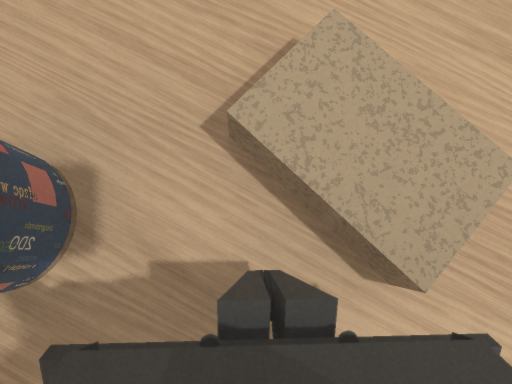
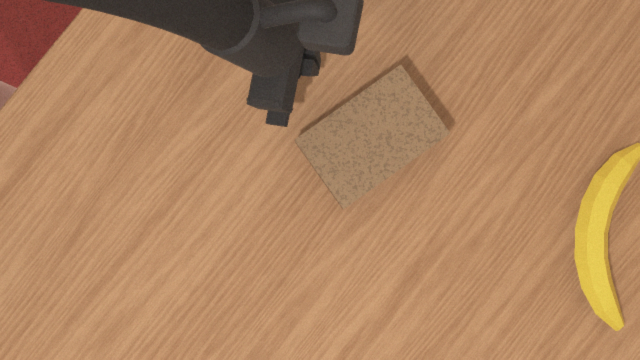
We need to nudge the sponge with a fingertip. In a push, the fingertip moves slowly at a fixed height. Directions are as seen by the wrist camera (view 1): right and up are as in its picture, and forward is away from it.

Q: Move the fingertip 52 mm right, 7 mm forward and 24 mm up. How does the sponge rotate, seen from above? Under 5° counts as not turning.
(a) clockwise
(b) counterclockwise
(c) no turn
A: b

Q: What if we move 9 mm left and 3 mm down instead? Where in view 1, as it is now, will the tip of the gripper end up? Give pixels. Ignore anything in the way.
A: [240, 286]

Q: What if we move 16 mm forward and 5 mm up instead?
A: [262, 259]
